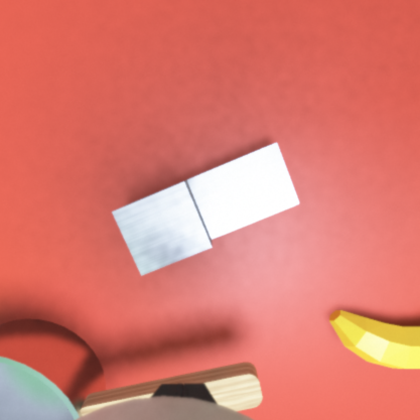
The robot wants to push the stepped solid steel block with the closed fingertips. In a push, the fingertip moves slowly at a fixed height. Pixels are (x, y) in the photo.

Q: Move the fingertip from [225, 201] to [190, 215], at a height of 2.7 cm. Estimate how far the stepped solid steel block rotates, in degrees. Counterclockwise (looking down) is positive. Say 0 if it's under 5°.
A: 0
